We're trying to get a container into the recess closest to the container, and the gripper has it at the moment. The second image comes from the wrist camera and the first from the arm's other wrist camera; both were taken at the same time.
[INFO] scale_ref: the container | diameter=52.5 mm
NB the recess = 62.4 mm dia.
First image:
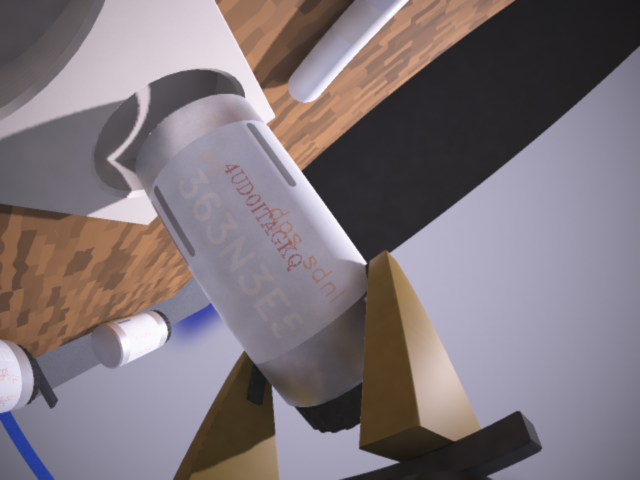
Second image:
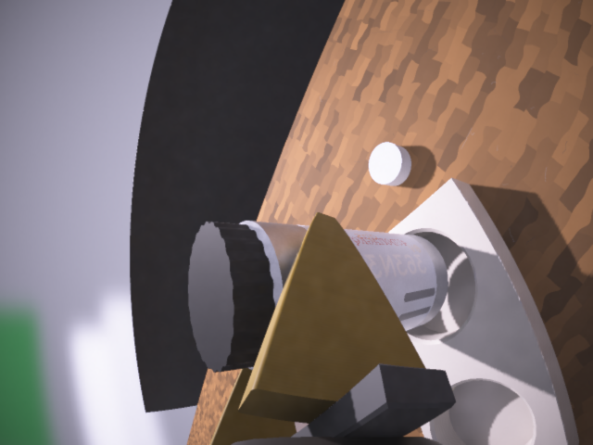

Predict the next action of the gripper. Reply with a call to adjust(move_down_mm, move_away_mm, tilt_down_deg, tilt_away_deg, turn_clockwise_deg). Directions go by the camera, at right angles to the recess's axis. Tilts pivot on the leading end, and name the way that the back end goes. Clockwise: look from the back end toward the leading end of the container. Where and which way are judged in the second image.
adjust(5.5, -7.3, 2, 1, 0)
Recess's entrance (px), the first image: (172, 140)
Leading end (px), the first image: (194, 140)
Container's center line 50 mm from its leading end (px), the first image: (262, 245)
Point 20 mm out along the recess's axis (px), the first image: (196, 178)
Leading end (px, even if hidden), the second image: (408, 281)
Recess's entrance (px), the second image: (423, 287)
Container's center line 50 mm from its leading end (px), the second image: (347, 288)
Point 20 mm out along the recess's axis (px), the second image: (402, 292)
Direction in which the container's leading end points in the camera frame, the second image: [0.82, 0.08, 0.57]
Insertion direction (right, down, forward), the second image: [0.83, 0.03, 0.56]
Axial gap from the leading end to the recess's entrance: 2.2 mm
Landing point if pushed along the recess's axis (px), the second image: (411, 280)
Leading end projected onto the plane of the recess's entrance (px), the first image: (191, 136)
